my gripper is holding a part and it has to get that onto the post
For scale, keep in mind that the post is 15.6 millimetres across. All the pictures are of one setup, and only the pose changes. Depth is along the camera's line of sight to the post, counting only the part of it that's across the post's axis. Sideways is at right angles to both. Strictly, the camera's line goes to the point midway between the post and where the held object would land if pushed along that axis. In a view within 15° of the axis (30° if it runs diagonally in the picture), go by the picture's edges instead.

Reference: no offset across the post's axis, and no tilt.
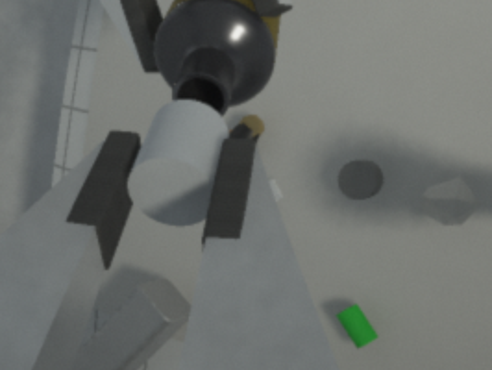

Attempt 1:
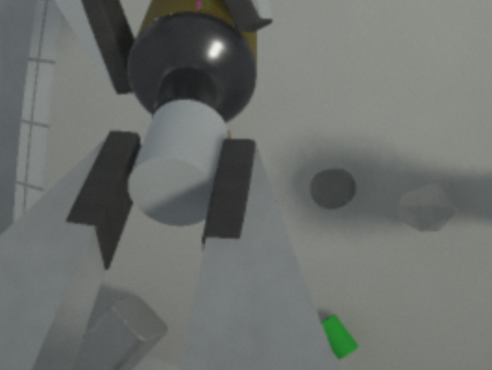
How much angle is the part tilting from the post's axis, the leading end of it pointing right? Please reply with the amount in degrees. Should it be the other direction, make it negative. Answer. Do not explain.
4
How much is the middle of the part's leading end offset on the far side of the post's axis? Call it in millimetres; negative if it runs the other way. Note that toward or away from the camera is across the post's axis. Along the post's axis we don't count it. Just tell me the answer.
0.1
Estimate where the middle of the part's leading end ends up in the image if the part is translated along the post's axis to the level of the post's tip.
(190, 125)

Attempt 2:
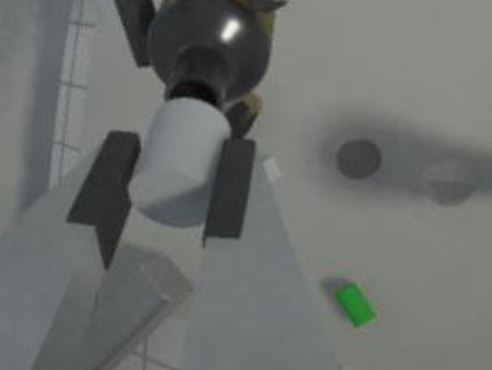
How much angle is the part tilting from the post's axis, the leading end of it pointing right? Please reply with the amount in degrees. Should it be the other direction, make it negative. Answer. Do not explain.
0
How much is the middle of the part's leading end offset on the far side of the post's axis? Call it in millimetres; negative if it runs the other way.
-1.3
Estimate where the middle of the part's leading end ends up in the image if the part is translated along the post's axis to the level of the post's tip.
(199, 98)

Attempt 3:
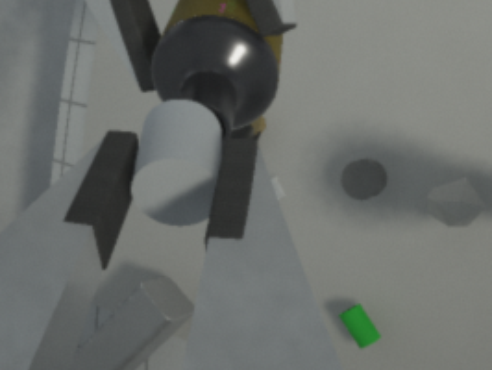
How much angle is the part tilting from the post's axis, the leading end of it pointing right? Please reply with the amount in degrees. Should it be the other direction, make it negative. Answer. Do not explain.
-6
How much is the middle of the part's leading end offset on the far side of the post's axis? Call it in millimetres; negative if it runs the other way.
-1.1
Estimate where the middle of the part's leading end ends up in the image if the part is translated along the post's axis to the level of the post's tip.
(185, 120)

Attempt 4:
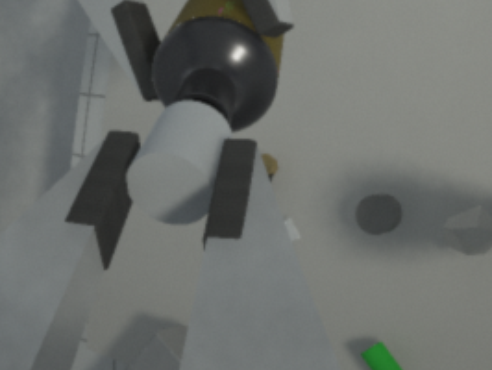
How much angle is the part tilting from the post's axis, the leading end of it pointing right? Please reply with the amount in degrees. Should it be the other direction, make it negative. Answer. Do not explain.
3
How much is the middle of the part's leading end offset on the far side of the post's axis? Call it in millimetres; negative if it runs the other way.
0.1
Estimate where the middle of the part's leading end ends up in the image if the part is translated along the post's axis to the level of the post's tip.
(199, 120)

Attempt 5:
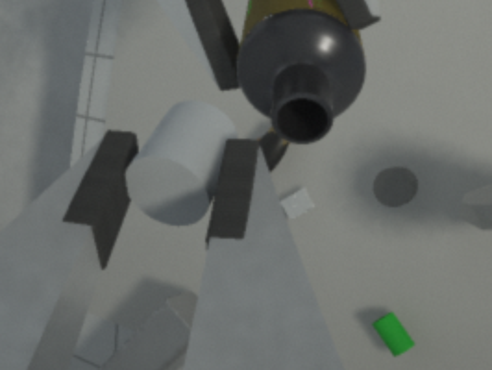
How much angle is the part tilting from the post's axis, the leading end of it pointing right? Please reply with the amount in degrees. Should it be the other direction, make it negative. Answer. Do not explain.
10
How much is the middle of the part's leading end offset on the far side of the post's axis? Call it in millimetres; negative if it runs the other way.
3.5
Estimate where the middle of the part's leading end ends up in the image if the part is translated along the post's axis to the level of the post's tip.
(203, 119)

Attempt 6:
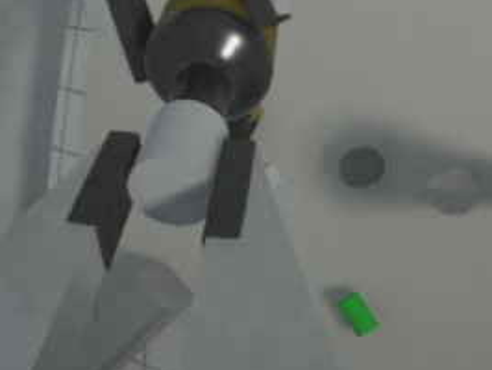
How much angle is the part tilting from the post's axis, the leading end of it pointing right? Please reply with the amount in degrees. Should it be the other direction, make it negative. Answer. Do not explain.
1
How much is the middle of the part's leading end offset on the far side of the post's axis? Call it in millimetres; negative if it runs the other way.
0.0
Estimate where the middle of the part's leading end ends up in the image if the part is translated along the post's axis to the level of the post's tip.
(192, 121)

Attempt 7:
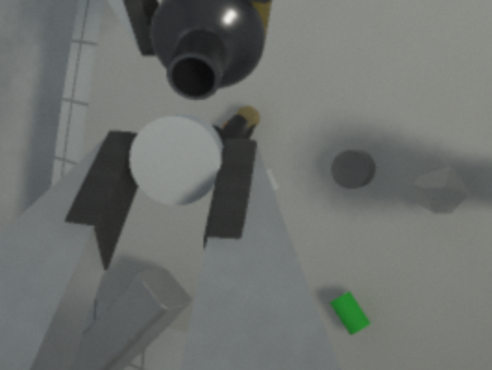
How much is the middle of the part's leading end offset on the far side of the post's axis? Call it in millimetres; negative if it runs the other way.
3.9
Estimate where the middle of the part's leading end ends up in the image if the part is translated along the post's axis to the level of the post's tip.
(202, 93)
